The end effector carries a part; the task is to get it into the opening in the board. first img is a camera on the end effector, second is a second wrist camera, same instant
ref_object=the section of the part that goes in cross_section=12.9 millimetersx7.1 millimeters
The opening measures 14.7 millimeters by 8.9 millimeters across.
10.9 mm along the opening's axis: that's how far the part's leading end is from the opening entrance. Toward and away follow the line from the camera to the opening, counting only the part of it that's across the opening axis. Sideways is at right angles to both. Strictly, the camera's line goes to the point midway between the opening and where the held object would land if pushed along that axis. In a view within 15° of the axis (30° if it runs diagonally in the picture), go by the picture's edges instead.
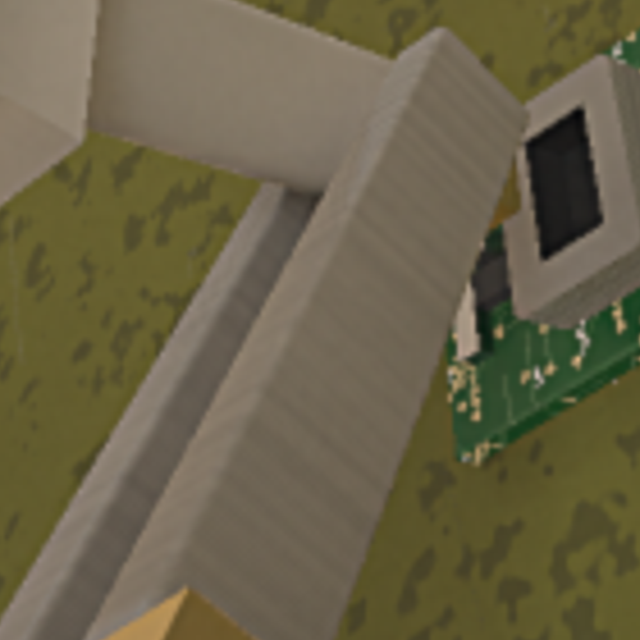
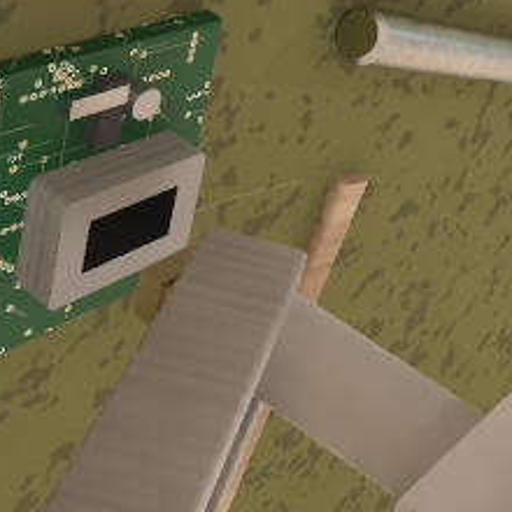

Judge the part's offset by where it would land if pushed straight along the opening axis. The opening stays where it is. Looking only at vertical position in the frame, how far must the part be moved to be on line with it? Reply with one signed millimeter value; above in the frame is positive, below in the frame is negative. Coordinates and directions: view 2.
+1.0 mm
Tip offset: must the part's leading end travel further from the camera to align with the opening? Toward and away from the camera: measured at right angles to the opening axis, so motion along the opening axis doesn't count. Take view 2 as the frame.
yes
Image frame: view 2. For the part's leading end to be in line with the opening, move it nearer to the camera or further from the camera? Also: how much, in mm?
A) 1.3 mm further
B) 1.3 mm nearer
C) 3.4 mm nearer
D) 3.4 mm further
A
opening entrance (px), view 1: (562,181)
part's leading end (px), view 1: (492,171)
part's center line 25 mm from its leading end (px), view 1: (296,104)
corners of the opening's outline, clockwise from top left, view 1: (523,142), (582,102), (604,223), (541,263)
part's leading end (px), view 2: (174,271)
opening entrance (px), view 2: (131,228)
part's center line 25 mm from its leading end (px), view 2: (309,363)
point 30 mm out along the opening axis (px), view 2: (280,342)
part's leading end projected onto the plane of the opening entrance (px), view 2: (122,231)
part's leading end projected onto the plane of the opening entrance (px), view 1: (562,195)
